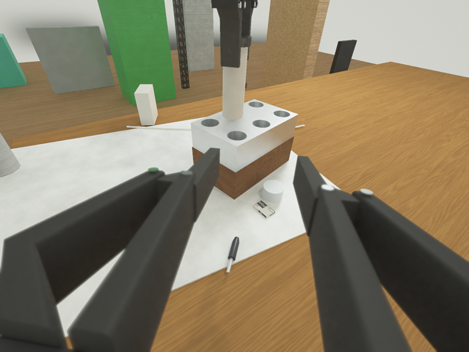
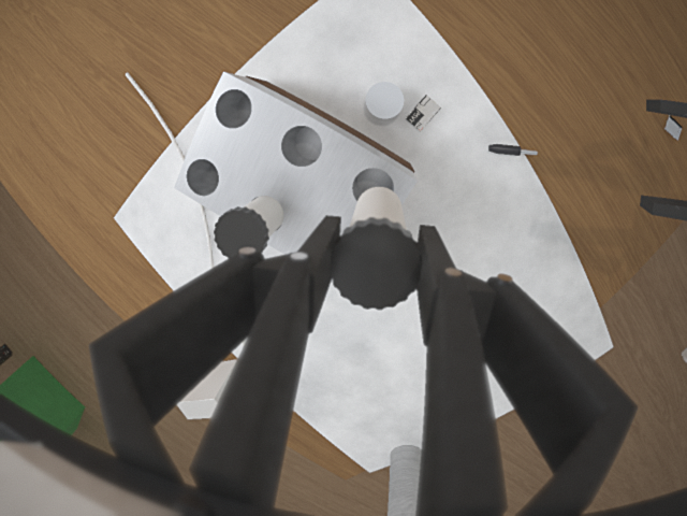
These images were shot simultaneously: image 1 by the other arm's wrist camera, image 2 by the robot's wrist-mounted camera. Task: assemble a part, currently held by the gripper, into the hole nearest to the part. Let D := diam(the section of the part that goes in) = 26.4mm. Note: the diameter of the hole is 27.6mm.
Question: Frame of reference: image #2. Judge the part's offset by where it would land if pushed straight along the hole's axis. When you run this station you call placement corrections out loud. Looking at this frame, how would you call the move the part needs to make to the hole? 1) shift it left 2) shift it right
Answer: 1

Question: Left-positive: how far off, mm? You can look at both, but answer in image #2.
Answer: -4.7 mm

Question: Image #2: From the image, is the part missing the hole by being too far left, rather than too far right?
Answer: No

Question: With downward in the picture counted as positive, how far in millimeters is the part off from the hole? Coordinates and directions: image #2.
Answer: +6.0 mm

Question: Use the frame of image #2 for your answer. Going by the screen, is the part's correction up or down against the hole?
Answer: The correction is up on the screen.

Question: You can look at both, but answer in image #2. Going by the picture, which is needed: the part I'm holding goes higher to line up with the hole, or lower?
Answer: higher
